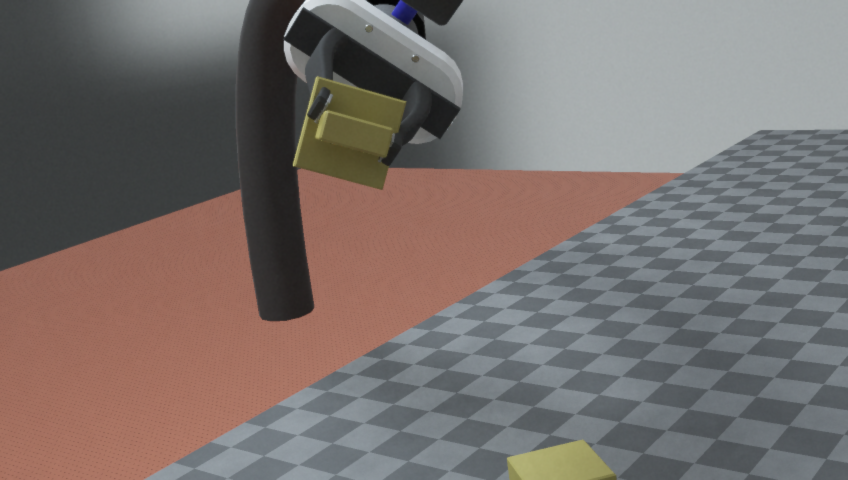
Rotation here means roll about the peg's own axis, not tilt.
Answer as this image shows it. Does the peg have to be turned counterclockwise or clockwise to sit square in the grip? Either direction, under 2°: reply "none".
Clockwise
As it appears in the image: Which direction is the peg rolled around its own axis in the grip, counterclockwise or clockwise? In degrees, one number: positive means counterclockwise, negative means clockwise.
17
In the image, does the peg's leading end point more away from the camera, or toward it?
Toward
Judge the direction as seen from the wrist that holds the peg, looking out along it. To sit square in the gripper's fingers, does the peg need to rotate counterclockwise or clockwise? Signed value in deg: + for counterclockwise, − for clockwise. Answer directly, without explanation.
17
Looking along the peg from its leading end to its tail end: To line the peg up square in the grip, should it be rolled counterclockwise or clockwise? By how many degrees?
Clockwise, 17°
